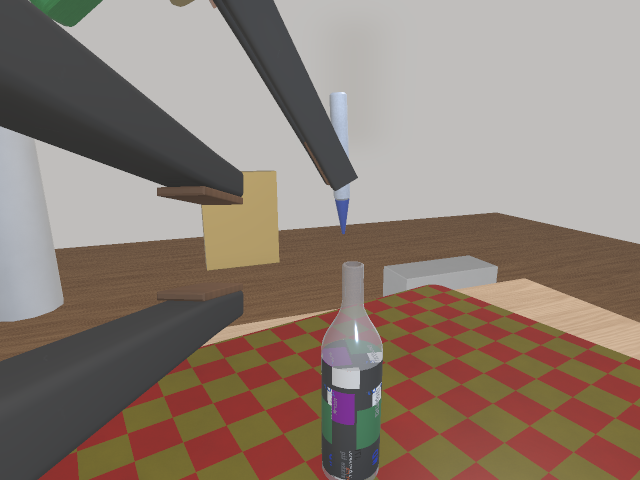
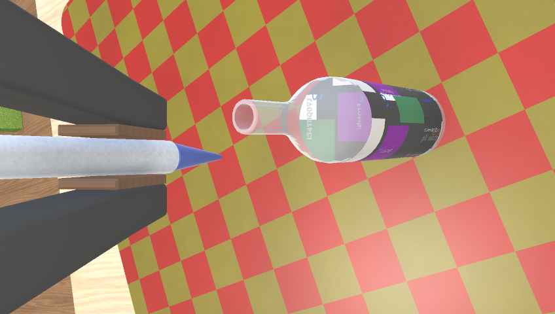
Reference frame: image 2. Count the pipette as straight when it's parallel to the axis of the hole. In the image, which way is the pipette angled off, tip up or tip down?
Tip down
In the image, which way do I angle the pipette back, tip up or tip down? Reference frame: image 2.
Tip up
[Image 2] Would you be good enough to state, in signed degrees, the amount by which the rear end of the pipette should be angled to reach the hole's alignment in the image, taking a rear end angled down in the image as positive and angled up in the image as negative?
+2°
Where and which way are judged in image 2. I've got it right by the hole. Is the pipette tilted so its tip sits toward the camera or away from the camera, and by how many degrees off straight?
Tip away from the camera, 3°
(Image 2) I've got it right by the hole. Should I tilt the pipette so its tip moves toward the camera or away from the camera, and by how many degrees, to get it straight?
Tip toward the camera, 3°
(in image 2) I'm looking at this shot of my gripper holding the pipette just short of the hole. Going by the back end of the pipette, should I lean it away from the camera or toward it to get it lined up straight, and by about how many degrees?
Away from the camera, 3°
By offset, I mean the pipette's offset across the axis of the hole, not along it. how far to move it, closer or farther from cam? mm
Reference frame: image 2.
farther, 3 mm
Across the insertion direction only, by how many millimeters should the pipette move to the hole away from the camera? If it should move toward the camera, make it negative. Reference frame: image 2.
+3 mm
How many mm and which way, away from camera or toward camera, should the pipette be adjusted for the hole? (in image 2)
3 mm away from the camera.
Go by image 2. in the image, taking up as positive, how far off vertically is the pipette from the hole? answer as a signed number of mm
-12 mm
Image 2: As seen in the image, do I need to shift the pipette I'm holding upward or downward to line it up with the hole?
upward
